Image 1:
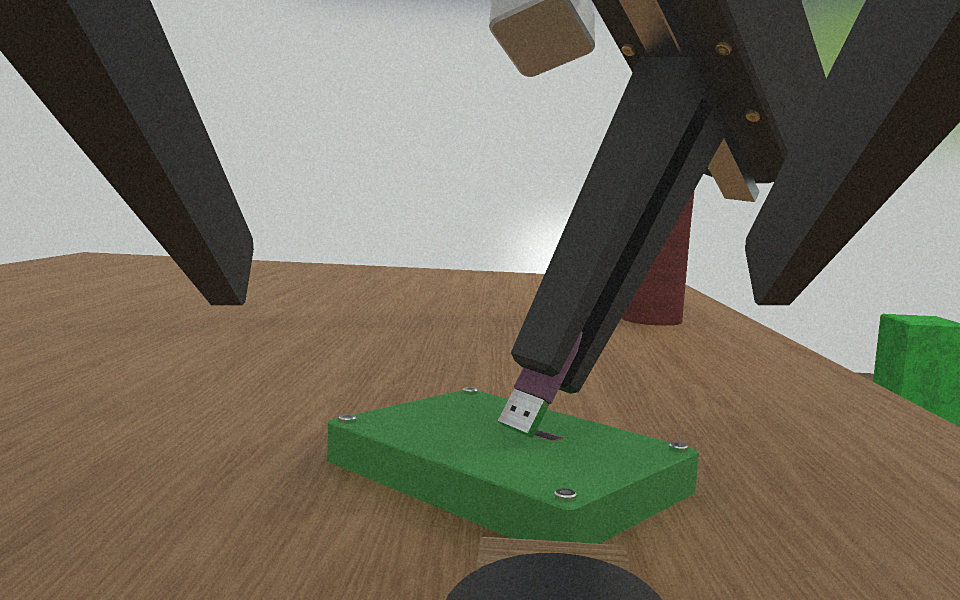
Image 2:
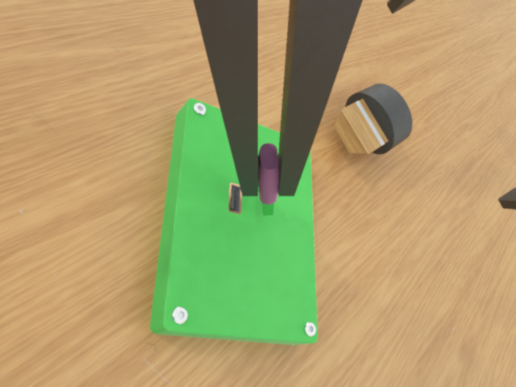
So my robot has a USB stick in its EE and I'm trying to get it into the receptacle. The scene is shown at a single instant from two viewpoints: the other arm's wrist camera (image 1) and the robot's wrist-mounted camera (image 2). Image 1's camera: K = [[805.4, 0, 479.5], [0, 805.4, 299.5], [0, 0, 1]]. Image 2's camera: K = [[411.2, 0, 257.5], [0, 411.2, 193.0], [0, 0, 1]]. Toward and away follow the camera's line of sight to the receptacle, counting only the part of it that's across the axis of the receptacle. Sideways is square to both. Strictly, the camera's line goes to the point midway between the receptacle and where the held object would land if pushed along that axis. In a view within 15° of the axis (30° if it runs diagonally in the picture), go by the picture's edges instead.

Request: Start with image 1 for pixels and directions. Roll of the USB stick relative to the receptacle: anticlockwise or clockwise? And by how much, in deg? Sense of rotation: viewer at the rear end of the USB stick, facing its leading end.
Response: anticlockwise, 4 degrees
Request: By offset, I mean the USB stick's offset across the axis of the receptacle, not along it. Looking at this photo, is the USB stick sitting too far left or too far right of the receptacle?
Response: It's sitting too far left.
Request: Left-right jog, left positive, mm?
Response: -8.8 mm
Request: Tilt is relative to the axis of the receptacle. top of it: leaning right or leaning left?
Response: right
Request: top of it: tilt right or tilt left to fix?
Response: left
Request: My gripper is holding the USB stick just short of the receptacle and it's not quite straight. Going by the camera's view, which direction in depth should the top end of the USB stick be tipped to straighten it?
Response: Toward the camera
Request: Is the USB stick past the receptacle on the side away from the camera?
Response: No
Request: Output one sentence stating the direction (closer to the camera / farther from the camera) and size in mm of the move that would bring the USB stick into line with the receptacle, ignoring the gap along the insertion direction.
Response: Move it 10.7 mm farther from the camera.
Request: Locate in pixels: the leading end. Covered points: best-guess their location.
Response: (514, 429)
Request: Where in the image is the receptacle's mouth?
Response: (542, 434)
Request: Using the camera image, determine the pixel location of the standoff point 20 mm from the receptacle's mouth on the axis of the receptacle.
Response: (545, 374)
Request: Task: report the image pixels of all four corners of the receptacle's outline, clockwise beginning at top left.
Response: (523, 431), (532, 428), (561, 437), (552, 440)
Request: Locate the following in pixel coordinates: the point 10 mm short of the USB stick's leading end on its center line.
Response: (529, 401)
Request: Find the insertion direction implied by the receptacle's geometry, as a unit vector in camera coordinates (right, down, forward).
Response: [-0.04, 0.99, 0.14]
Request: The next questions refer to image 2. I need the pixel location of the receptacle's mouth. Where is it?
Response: (235, 198)
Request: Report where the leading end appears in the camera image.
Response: (267, 203)
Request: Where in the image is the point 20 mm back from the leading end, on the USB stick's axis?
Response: (268, 180)
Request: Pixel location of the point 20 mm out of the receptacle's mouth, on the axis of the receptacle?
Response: (260, 181)
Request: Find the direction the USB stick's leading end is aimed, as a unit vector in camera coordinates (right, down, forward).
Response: [0.00, 0.48, 0.88]
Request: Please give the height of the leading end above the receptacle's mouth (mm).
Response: 4.3 mm
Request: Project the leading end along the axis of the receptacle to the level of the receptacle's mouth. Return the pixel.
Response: (261, 206)
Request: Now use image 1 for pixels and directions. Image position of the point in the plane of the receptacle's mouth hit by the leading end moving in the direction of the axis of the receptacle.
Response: (514, 443)
